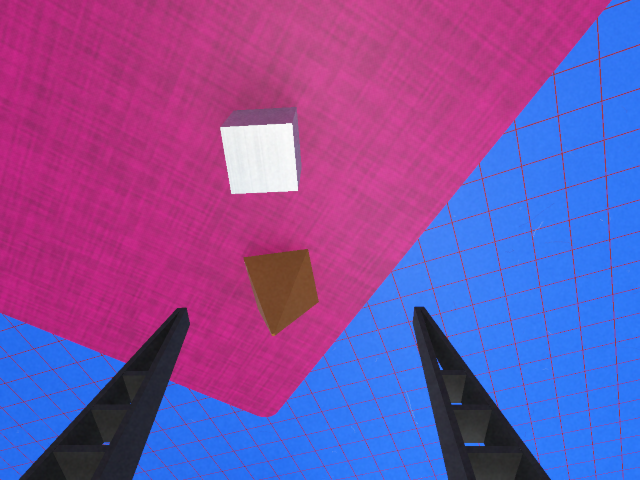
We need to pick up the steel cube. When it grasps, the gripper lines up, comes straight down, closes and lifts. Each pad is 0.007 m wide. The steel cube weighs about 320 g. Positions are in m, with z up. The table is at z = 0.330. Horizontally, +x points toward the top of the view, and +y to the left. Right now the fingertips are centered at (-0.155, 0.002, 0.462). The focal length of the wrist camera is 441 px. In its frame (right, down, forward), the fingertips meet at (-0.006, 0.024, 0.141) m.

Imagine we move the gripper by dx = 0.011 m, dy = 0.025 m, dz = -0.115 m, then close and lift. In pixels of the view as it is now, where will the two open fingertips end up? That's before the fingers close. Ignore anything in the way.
(197, 162) and (331, 160)

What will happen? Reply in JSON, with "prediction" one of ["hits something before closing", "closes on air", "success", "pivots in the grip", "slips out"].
{"prediction": "success"}

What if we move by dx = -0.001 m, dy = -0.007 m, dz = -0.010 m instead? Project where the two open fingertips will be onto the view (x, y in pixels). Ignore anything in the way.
(216, 299) and (428, 298)

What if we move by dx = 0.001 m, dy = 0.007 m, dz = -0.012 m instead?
(178, 291) and (387, 290)
